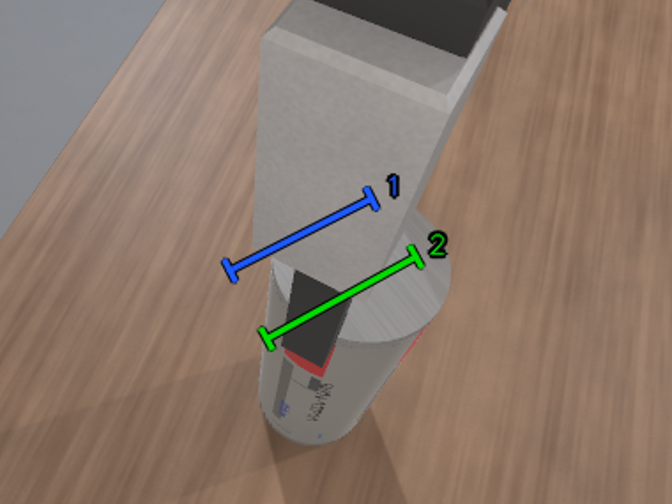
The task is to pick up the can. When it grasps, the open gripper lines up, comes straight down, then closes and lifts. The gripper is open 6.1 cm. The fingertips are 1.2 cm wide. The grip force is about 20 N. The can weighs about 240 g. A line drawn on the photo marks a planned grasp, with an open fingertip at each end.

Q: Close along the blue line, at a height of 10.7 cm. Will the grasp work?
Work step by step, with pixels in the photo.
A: Open fingertips: (229, 270) and (371, 198)
Way in: clear.
The fingers overlap it by 2.7 cm from their tips.
They only catch its edge, so the first finger pushes it aside.
Answer: No
